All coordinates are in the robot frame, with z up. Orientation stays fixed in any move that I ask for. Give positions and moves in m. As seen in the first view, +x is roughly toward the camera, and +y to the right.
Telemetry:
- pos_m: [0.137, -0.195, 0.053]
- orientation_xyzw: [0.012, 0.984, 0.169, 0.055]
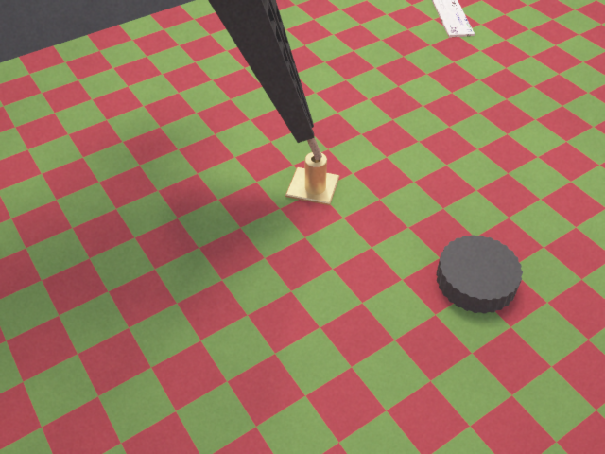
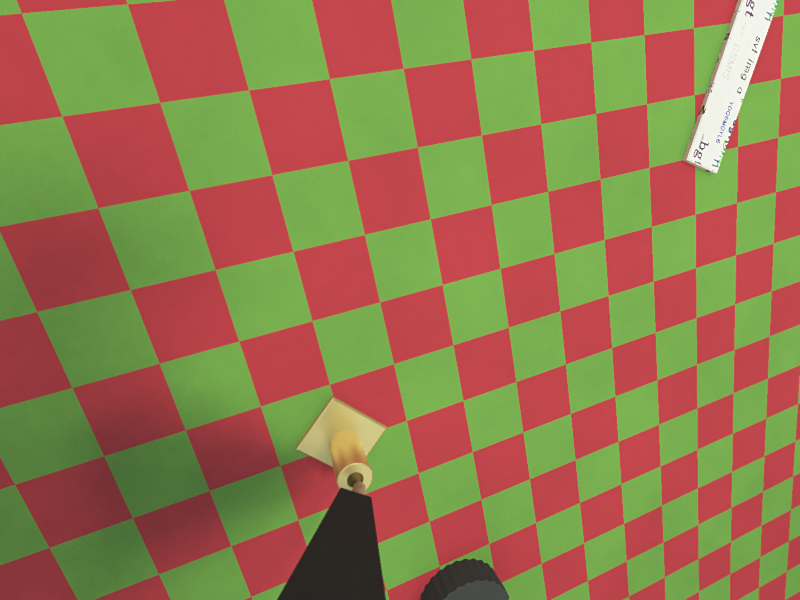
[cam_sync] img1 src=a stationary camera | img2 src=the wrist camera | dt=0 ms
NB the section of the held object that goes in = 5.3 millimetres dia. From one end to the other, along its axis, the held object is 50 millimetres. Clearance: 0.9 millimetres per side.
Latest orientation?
[0.012, 0.984, 0.169, 0.055]
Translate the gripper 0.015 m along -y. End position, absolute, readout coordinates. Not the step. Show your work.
Now at [0.137, -0.195, 0.053]
Move by [0.000, -0.015, 0.000]
x: 0.137 + 0.000 = 0.137
y: -0.195 - 0.015 = -0.210
z: 0.053 + 0.000 = 0.053
So: [0.137, -0.210, 0.053]
